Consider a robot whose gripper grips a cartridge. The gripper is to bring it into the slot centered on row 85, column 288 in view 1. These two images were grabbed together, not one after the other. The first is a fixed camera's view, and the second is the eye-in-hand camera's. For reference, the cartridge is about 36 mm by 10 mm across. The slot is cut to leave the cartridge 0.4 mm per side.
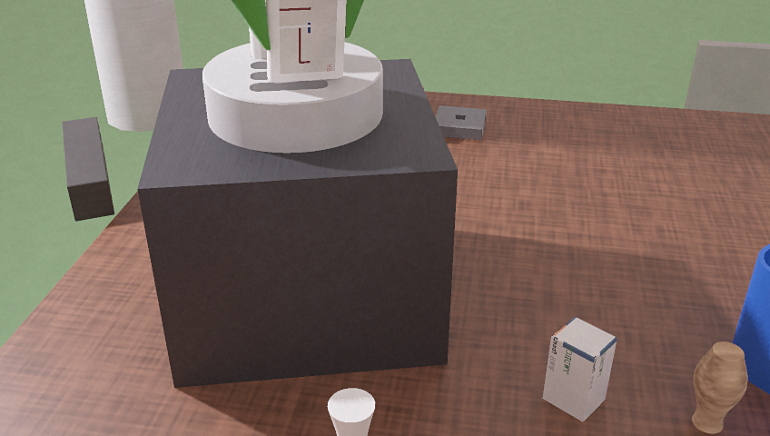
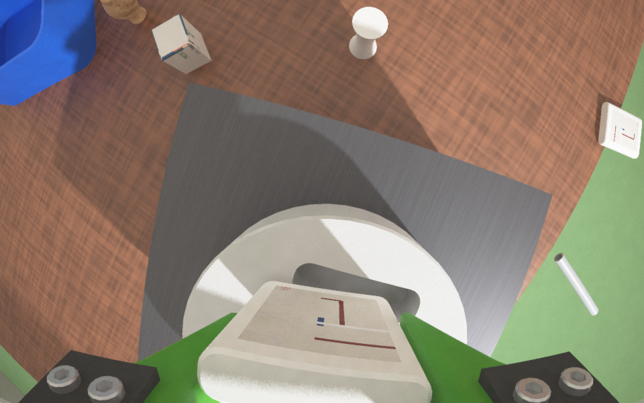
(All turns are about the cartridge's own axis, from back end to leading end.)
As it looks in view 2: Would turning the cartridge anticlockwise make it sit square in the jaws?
Yes

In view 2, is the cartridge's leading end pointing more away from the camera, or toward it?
Away

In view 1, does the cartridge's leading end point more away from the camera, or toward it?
Away

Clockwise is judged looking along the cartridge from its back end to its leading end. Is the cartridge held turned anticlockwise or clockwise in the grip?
Clockwise
